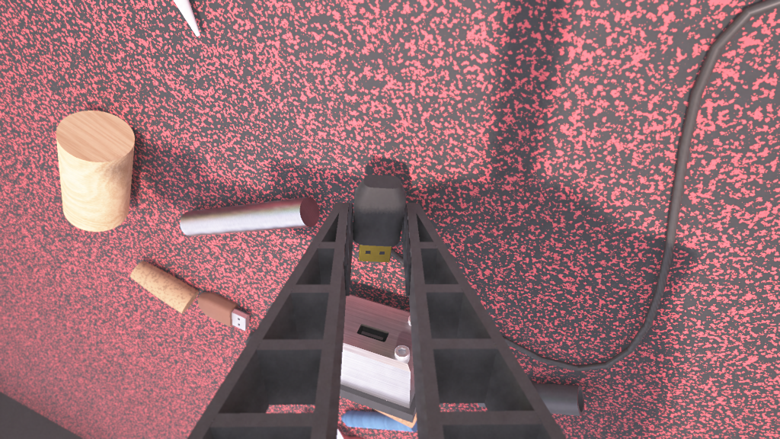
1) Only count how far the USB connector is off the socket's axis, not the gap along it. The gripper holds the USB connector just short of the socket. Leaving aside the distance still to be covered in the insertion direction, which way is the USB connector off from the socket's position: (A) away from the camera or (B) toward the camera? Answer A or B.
A
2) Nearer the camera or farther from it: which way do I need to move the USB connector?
Nearer the camera.
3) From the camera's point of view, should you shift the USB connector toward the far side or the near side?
The near side
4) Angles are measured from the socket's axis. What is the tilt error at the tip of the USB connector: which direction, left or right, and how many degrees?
Left, 6°
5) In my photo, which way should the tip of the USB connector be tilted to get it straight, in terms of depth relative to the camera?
Toward the camera
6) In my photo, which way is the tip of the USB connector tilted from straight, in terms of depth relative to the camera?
Away from the camera
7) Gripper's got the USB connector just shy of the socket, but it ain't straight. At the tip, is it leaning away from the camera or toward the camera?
Away
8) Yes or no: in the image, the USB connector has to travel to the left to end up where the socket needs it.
Yes
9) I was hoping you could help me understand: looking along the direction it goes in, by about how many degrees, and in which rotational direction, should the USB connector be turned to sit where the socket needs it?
21° clockwise
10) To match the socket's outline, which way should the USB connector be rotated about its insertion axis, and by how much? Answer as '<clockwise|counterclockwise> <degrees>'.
clockwise 21
